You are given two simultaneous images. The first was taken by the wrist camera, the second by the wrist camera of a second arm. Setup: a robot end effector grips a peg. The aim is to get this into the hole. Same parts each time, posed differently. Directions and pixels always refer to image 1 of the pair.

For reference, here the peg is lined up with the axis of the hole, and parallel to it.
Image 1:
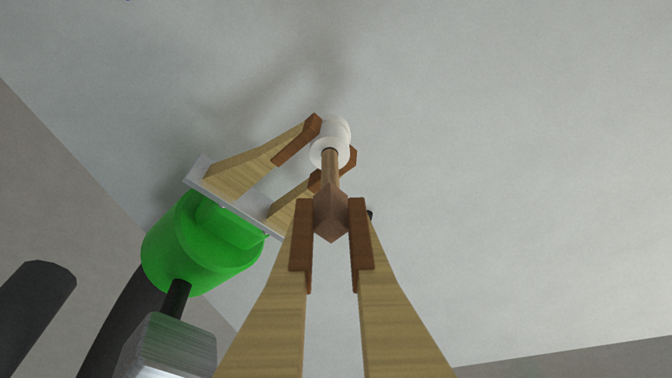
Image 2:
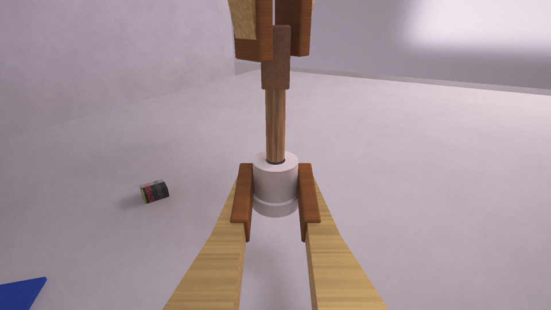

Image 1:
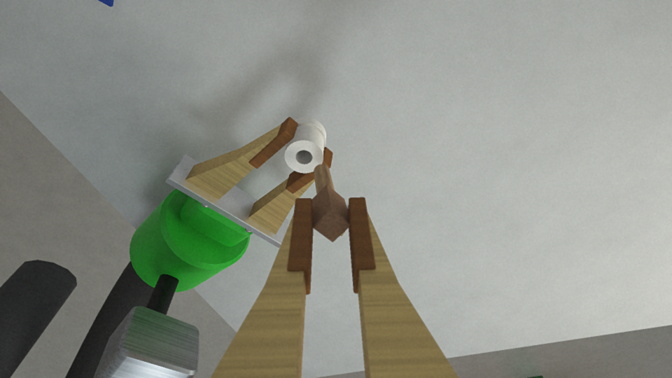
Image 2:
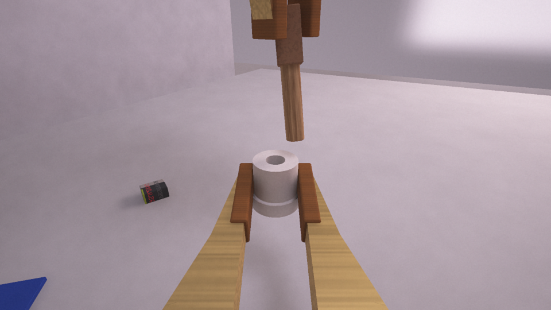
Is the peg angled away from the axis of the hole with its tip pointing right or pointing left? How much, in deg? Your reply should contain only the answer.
Left, 4 degrees

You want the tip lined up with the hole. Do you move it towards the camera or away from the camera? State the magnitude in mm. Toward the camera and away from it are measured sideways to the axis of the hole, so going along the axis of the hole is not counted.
Towards, 3 mm
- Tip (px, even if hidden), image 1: [321, 171]
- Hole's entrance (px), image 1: [304, 157]
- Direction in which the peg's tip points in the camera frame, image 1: [-0.12, -0.43, 0.89]

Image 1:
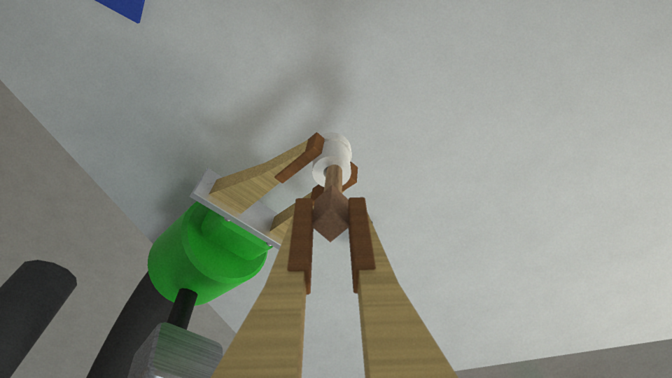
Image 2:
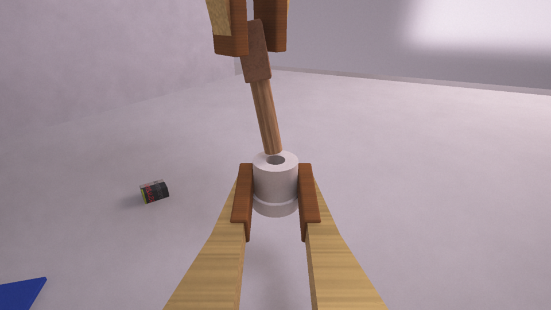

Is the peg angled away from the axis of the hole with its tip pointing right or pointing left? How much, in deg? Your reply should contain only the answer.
Right, 3 degrees

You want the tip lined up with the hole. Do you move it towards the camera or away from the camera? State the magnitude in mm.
Away, 3 mm
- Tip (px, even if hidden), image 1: [334, 171]
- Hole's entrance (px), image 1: [331, 172]
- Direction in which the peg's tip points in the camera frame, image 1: [0.03, -0.43, 0.90]

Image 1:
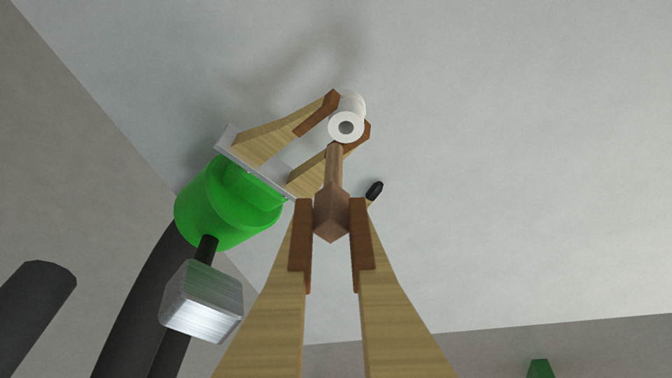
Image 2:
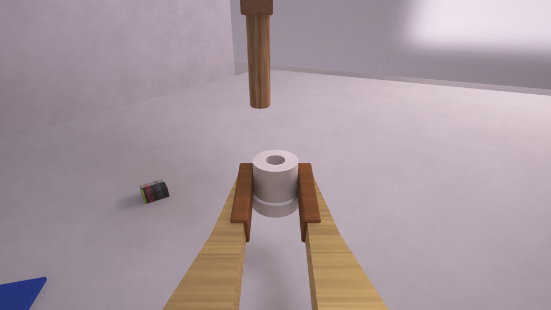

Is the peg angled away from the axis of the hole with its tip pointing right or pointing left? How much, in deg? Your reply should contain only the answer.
0 degrees

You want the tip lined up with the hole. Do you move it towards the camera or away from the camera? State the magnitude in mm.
Away, 3 mm
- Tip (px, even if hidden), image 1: [334, 149]
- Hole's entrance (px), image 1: [345, 127]
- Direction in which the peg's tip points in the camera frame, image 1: [0.03, -0.67, 0.74]

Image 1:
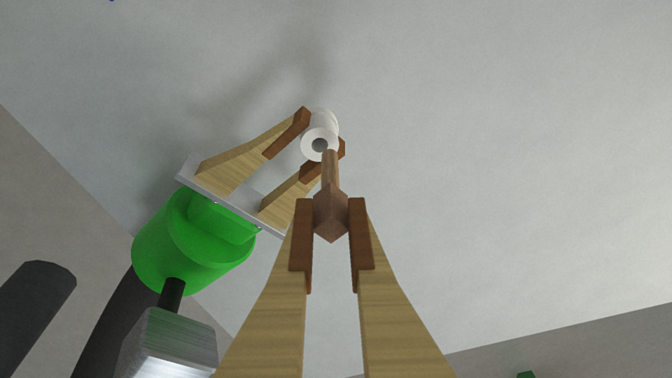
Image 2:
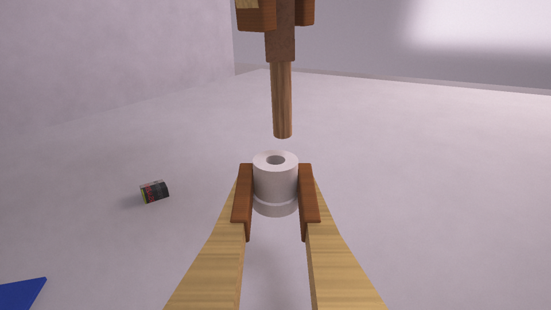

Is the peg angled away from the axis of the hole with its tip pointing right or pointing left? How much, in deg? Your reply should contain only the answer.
Right, 4 degrees

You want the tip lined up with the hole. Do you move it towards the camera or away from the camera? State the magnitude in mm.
Towards, 1 mm
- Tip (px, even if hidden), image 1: [329, 155]
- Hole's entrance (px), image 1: [319, 145]
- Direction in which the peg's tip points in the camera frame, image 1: [-0.02, -0.61, 0.79]
